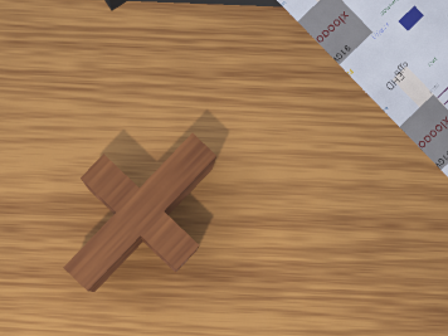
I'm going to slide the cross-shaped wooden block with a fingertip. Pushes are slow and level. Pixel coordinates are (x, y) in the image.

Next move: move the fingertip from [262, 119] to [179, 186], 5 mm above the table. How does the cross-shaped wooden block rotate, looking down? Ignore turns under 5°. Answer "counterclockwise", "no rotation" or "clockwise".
no rotation
